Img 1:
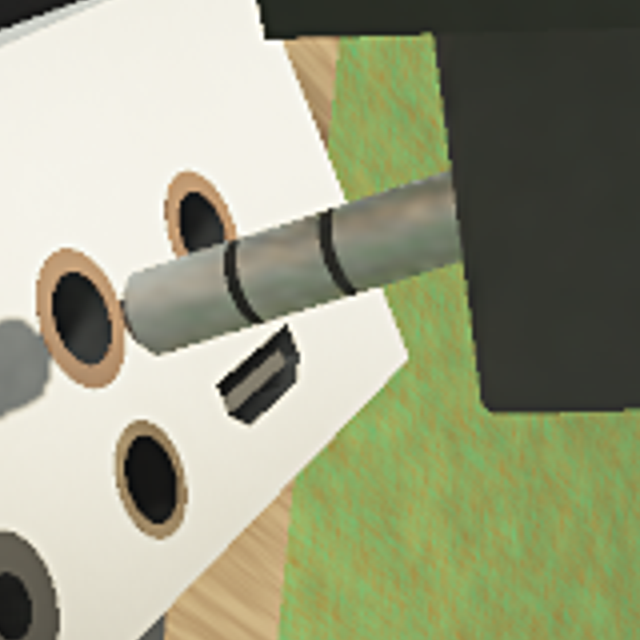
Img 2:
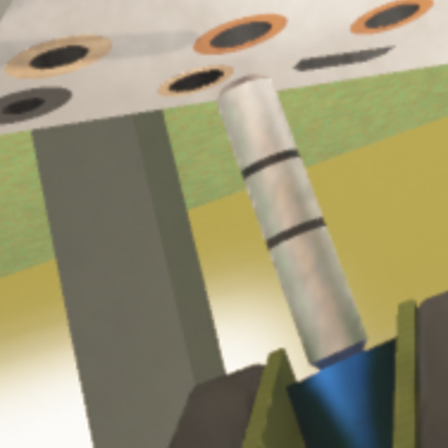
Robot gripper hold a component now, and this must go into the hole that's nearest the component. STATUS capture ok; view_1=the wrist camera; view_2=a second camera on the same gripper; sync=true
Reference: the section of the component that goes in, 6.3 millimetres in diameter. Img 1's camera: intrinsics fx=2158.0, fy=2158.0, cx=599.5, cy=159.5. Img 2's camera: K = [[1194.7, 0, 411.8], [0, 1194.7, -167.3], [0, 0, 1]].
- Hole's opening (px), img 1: (81, 318)
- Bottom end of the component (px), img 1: (137, 317)
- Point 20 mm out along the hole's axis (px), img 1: (313, 247)
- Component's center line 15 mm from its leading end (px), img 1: (320, 258)
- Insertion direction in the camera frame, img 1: [-0.90, 0.28, 0.34]
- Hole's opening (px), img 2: (240, 34)
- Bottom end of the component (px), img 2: (240, 82)
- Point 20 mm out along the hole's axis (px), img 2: (291, 212)
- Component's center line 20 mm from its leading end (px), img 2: (306, 262)
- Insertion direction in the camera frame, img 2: [-0.32, -0.85, 0.42]
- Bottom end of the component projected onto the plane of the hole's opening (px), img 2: (228, 39)
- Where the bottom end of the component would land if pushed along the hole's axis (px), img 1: (79, 334)

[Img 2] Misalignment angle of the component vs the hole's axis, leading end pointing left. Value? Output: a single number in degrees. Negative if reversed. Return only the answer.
+4

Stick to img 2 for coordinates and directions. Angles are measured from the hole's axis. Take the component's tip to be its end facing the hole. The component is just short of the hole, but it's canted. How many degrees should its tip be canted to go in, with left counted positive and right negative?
-4°

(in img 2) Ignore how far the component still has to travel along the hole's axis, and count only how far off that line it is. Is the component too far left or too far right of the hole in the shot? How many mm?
Left, 1.4 mm

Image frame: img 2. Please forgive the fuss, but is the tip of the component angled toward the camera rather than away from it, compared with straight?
Yes

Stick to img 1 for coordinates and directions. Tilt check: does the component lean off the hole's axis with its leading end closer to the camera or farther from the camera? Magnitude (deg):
5° closer

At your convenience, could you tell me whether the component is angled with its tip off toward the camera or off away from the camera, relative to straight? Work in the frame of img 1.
Toward
